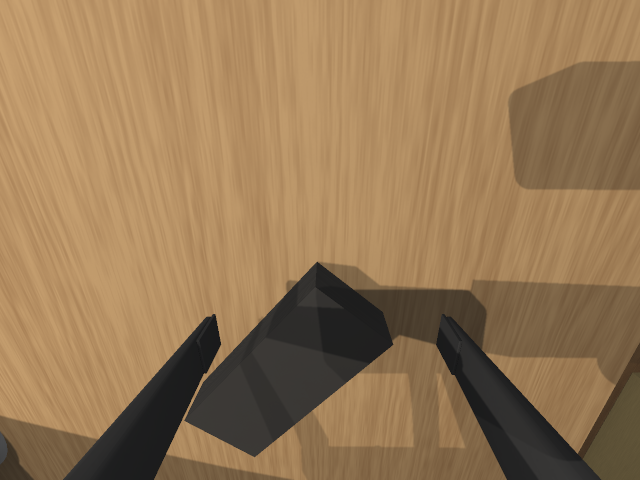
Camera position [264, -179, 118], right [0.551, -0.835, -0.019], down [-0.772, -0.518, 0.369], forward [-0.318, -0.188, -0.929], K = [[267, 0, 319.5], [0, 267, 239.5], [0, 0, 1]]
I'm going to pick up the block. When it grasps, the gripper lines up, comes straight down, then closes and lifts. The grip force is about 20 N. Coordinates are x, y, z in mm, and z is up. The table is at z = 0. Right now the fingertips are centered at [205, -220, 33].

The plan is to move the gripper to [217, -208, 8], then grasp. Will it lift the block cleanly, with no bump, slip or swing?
No.

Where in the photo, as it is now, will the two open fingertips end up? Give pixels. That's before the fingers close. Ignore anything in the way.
[227, 264] and [417, 264]

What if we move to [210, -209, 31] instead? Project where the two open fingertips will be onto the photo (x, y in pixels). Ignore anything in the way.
[200, 305] and [425, 305]
